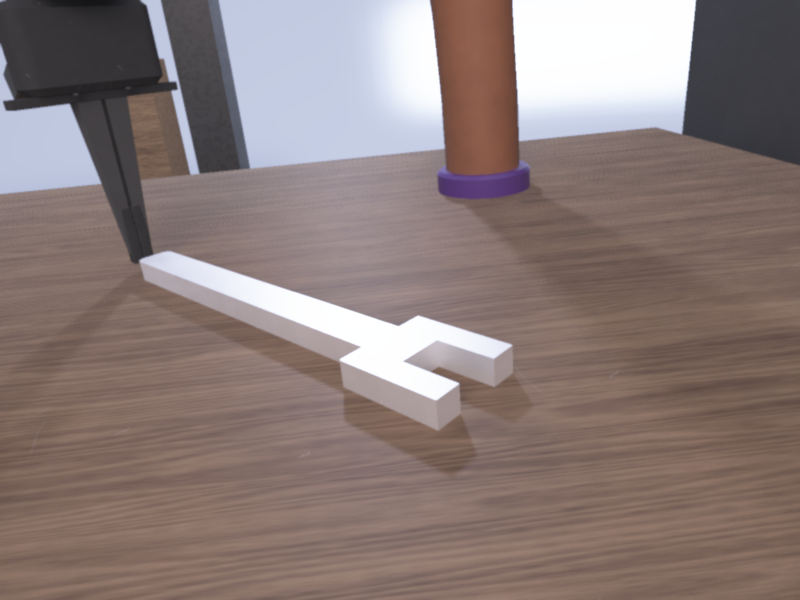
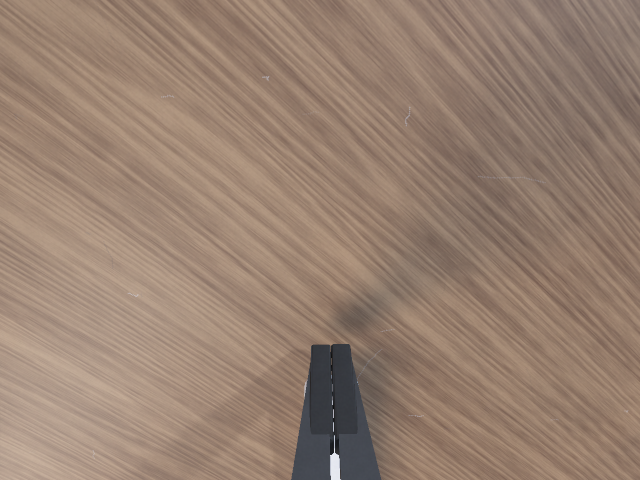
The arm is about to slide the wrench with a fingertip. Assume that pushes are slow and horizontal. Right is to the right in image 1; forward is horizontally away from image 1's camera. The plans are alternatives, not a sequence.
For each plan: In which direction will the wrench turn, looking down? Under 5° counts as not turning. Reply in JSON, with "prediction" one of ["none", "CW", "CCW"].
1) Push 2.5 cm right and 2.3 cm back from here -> {"prediction": "none"}
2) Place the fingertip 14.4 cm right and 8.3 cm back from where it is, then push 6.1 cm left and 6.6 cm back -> {"prediction": "CCW"}
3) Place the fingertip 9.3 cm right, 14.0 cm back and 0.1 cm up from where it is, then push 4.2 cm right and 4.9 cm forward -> {"prediction": "CW"}
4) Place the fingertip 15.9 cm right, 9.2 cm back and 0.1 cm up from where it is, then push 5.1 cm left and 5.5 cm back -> {"prediction": "CW"}
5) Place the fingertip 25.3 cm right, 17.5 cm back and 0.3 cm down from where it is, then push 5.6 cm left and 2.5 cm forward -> {"prediction": "none"}
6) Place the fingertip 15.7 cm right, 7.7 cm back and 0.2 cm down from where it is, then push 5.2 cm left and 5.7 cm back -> {"prediction": "CCW"}
